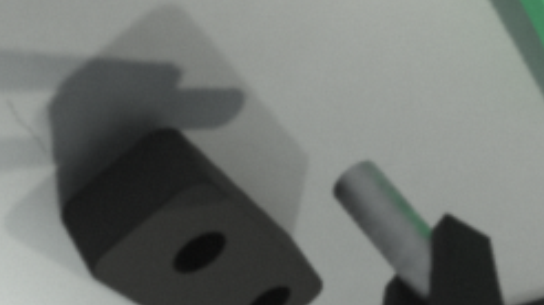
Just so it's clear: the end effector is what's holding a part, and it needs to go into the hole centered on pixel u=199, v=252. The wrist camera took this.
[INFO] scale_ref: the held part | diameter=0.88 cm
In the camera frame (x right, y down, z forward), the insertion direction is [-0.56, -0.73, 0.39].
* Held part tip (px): (354, 180)
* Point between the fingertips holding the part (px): (436, 258)
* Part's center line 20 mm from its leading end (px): (425, 264)
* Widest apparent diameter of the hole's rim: 61 px
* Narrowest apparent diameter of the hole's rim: 31 px
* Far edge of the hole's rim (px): (210, 264)
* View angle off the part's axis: 60°
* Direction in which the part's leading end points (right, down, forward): [-0.58, -0.70, 0.42]
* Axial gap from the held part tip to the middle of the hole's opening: 6.8 mm
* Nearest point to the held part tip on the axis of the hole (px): (218, 282)
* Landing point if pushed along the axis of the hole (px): (333, 152)
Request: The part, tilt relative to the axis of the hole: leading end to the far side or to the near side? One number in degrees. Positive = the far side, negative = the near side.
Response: 2
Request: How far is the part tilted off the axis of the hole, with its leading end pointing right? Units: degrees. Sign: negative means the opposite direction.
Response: -2
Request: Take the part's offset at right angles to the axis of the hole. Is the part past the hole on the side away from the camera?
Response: No
